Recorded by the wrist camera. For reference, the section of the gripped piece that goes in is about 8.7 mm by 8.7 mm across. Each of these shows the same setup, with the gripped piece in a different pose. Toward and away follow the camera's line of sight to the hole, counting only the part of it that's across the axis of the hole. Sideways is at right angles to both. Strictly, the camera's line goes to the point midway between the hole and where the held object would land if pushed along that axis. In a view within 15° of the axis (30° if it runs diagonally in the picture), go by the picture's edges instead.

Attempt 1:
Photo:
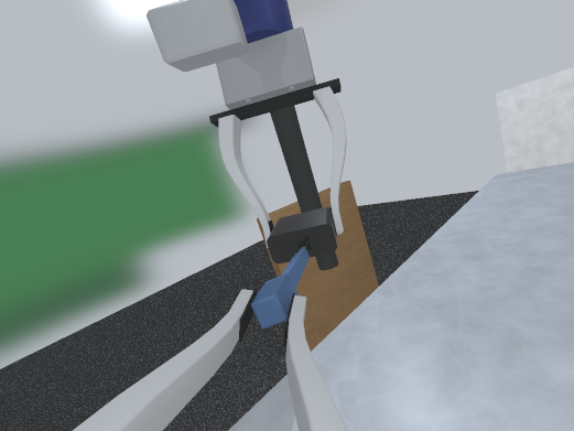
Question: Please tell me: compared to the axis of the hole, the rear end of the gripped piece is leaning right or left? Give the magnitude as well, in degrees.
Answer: left, 5°

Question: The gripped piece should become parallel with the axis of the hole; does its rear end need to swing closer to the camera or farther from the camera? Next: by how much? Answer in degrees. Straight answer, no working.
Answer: farther, 7°

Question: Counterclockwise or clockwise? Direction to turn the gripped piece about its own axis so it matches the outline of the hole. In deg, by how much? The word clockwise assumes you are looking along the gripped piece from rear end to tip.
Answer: clockwise, 10°
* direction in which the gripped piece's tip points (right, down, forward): [0.12, -0.19, 0.97]
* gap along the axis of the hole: 7.1 mm

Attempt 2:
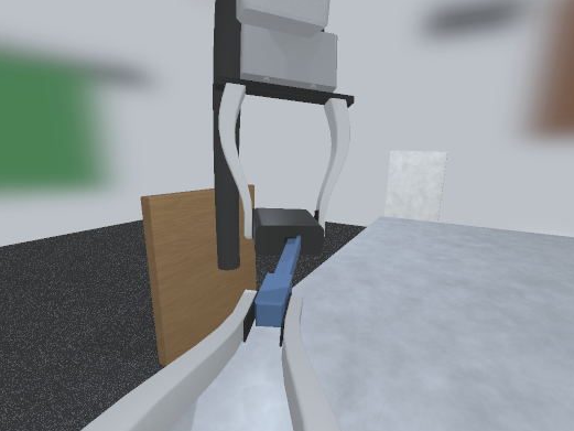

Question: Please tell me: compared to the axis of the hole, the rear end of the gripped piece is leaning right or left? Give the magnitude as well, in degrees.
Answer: left, 16°

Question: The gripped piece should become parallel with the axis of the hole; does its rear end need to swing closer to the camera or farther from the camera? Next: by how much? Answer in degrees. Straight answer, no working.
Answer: farther, 9°

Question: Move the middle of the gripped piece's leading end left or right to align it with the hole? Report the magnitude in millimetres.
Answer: left, 1.6 mm

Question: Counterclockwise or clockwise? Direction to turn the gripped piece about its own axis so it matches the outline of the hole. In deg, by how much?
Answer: clockwise, 4°
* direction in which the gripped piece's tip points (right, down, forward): [0.06, -0.31, 0.95]
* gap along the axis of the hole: 3.1 mm

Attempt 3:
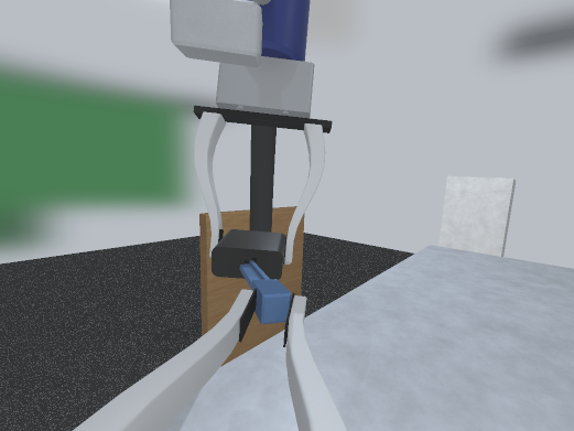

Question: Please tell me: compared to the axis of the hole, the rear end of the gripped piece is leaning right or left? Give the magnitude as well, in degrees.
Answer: right, 13°

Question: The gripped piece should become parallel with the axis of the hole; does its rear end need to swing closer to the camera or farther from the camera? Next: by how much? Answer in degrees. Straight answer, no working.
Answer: farther, 17°

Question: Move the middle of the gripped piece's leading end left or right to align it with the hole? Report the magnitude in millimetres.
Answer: right, 0.6 mm

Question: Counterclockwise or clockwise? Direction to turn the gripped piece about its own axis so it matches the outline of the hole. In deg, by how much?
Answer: 0°
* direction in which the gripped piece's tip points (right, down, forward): [-0.37, -0.07, 0.93]
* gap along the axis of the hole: 2.5 mm

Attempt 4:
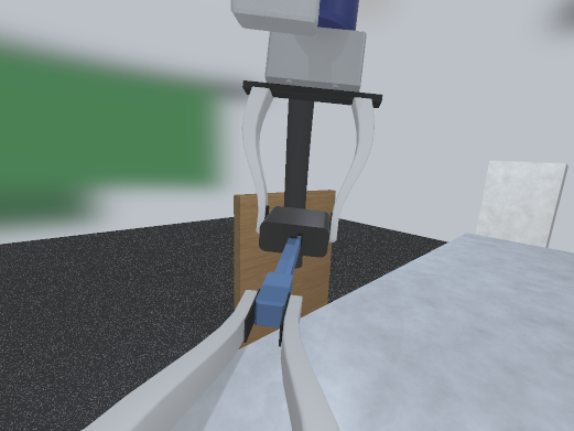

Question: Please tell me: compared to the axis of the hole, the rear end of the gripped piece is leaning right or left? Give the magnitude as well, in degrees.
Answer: 0°

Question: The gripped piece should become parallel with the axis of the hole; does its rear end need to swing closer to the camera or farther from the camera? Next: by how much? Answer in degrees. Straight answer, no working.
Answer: 0°

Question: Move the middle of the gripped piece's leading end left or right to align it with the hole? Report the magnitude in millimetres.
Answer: 0.0 mm

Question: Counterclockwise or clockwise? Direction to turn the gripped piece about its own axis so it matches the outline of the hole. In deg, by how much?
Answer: 0°
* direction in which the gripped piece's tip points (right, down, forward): [0.06, -0.31, 0.95]
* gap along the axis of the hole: 2.5 mm

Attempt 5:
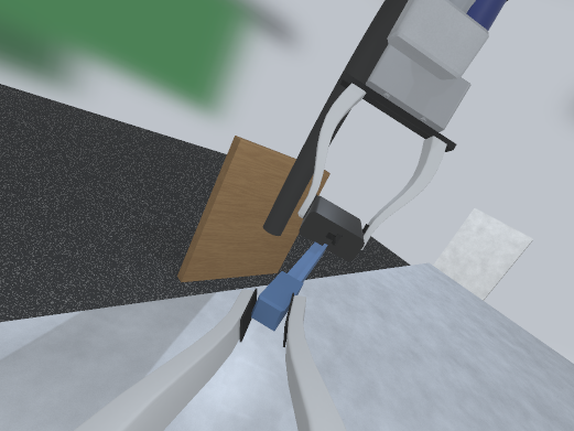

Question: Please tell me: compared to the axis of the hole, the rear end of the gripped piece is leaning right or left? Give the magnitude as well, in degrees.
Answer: left, 11°

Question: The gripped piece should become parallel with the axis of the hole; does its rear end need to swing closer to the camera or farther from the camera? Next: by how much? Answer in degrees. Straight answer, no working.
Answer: farther, 5°

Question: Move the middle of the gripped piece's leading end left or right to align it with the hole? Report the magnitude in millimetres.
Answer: right, 8.7 mm

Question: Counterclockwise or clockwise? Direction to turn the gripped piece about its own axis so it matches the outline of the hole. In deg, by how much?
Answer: clockwise, 6°
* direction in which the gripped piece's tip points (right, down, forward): [0.27, -0.26, 0.93]
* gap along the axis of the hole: 22.5 mm

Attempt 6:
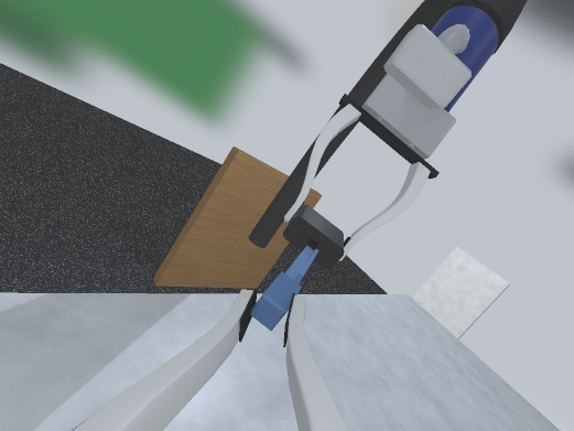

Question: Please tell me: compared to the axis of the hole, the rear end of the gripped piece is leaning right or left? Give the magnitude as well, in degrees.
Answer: left, 7°

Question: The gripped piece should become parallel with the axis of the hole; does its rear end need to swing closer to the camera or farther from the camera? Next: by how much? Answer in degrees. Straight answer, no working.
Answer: farther, 2°

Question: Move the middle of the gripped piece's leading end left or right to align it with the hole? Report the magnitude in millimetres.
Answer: right, 1.4 mm

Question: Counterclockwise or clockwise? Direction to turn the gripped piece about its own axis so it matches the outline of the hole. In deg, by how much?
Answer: clockwise, 2°
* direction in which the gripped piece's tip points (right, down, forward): [0.20, -0.22, 0.96]
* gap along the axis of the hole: 25.8 mm

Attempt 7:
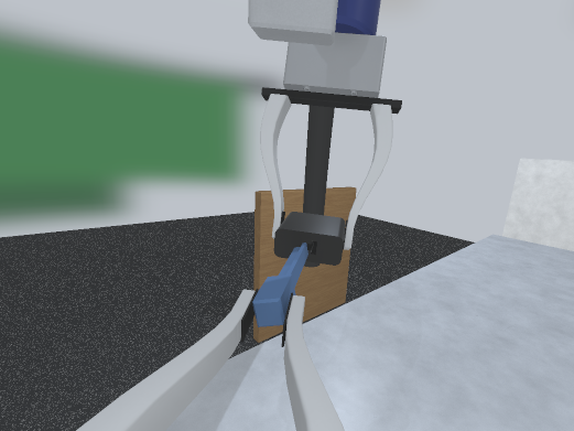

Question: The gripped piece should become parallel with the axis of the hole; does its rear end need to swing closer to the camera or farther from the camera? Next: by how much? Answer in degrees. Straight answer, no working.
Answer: farther, 5°

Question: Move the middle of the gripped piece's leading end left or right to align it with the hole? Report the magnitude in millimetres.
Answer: right, 4.8 mm

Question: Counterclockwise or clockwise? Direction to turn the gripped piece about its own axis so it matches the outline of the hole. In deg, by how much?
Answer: clockwise, 16°
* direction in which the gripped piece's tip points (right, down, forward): [0.11, -0.23, 0.97]
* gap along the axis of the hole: 3.3 mm

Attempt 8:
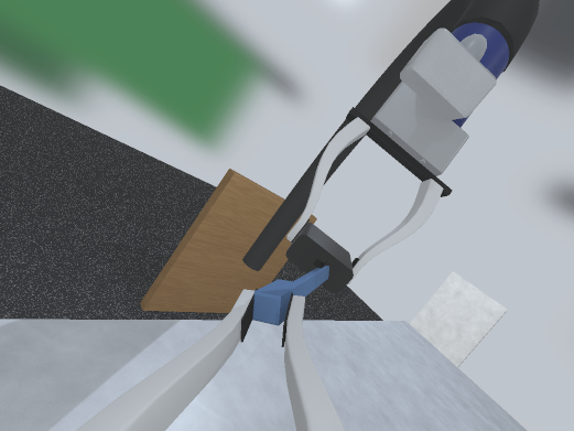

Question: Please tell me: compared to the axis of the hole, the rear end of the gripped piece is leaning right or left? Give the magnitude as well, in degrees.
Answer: left, 15°

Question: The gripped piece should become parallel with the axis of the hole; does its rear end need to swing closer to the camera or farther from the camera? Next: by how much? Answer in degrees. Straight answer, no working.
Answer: farther, 8°

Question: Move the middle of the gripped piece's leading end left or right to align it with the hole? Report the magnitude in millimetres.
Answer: left, 2.0 mm

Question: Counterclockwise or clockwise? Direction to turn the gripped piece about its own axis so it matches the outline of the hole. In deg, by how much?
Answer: clockwise, 35°
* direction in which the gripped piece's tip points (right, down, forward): [0.31, -0.03, 0.95]
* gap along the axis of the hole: 5.5 mm
